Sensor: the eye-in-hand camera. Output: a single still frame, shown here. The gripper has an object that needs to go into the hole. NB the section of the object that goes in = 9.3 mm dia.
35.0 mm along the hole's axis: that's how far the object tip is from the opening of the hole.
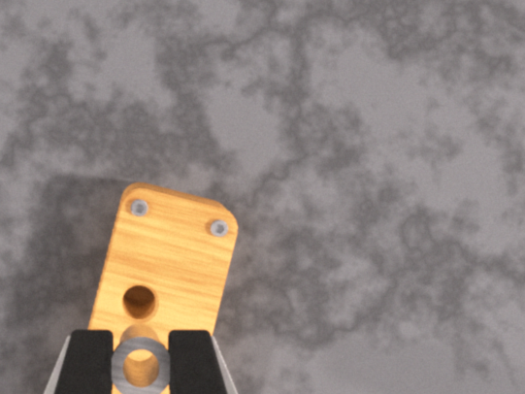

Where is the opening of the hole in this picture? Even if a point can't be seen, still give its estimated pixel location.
[138, 303]

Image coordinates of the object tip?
[139, 344]

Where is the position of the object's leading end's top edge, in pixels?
[139, 323]

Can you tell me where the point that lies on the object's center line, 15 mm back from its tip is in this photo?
[140, 363]

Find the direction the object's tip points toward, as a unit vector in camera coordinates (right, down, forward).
[-0.02, 0.10, 0.99]

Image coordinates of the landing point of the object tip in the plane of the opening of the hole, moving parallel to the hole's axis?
[138, 303]

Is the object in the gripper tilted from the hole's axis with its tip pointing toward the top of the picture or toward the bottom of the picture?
Down
